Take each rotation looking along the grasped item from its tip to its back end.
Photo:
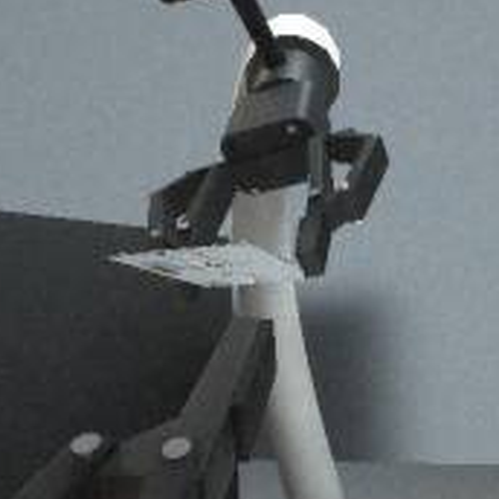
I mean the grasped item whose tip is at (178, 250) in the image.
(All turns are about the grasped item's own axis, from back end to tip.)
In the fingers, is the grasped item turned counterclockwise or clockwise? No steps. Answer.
Clockwise
